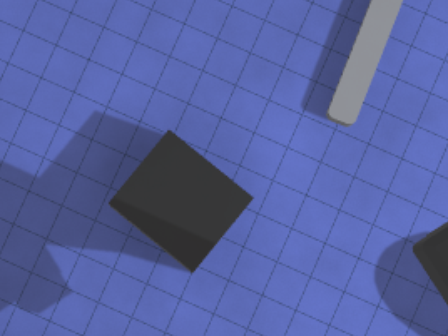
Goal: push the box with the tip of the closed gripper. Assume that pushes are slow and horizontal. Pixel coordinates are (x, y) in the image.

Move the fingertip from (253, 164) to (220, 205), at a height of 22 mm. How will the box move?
It slides, and turns clockwise by about 20° (seen from above).
